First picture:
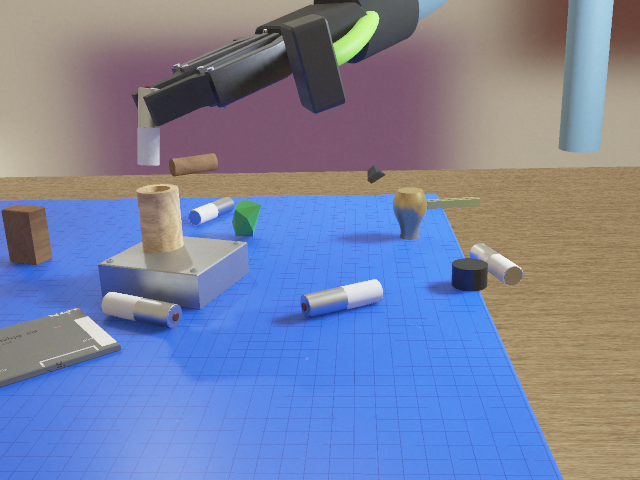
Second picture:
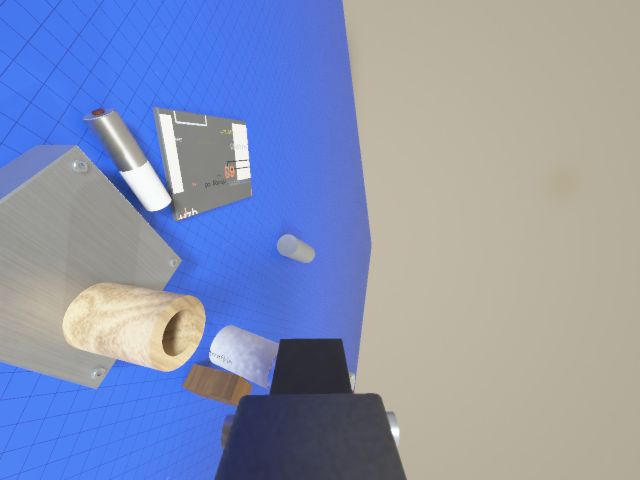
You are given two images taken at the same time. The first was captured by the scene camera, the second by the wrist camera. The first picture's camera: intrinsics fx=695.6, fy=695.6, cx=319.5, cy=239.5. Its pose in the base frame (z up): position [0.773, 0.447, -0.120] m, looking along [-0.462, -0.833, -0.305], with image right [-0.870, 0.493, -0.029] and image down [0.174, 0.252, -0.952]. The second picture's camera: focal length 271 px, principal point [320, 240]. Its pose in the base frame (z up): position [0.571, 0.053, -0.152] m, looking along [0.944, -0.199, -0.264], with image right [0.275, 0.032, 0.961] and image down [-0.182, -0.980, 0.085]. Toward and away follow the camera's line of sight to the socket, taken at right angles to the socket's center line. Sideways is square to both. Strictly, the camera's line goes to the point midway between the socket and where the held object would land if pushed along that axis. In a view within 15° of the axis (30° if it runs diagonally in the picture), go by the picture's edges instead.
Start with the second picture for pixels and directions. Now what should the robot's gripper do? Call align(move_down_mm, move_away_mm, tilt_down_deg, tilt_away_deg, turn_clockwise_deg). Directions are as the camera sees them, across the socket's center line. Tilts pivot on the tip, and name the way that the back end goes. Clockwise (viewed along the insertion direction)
align(-0.9, -4.9, -9, 4, 0)
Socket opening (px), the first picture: [157, 188]
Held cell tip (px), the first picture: [148, 165]
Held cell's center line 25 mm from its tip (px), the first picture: [148, 127]
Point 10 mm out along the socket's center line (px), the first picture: [155, 174]
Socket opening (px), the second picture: [180, 332]
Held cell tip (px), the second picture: [223, 343]
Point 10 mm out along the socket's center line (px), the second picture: [203, 336]
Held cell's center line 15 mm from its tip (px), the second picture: [255, 357]
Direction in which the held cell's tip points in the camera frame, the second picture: [-0.91, -0.19, 0.38]
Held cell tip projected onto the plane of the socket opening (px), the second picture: [188, 336]
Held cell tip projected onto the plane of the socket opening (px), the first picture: [150, 188]
